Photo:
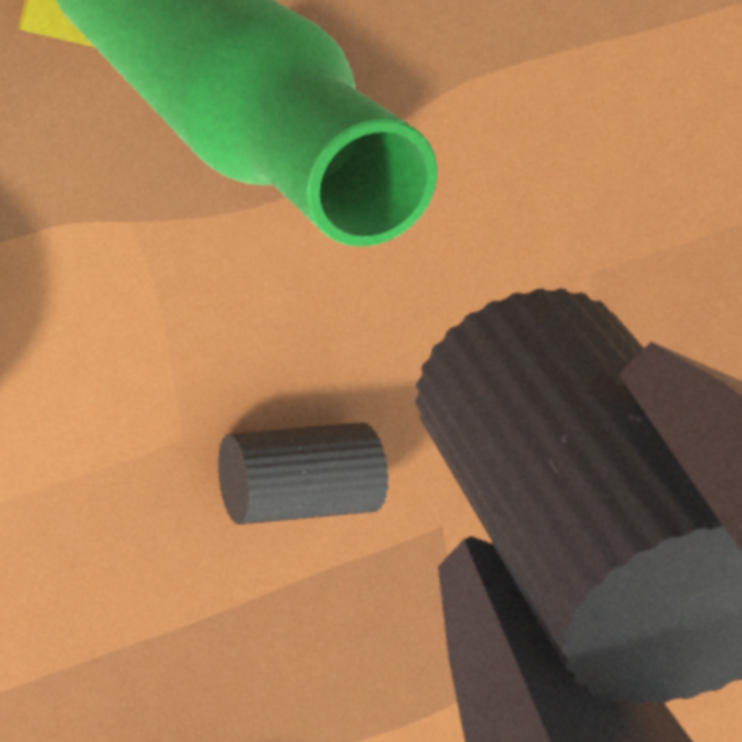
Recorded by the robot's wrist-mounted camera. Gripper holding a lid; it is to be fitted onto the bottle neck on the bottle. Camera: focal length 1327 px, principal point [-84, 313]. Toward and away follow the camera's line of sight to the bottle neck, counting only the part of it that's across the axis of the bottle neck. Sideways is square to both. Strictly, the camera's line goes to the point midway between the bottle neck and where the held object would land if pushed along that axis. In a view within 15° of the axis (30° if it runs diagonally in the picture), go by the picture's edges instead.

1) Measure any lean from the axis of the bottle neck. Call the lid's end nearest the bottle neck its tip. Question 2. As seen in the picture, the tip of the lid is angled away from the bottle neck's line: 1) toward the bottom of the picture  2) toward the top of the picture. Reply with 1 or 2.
2
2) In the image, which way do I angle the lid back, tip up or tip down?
Tip down
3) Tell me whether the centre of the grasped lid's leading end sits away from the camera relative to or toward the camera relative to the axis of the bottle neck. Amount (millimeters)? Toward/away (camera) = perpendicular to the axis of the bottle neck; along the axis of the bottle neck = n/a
11 mm away
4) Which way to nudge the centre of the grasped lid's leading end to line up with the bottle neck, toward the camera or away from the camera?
toward
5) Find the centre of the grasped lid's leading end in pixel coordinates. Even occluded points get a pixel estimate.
[519, 374]
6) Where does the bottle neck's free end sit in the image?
[373, 185]
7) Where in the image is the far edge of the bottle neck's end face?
[417, 222]
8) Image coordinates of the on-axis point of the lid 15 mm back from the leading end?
[599, 486]
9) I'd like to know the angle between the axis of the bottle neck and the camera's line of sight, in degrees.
30
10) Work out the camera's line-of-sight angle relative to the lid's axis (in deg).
46
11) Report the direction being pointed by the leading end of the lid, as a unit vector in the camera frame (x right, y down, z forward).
[-0.06, -0.57, 0.82]
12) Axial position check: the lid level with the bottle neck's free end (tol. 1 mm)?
no
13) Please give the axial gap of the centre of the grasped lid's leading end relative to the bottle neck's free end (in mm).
22
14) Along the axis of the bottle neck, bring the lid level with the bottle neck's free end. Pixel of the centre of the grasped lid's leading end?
[412, 279]
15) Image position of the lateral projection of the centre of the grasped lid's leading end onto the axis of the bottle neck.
[477, 268]
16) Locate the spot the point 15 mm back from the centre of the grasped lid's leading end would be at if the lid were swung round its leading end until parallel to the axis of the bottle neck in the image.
[613, 458]
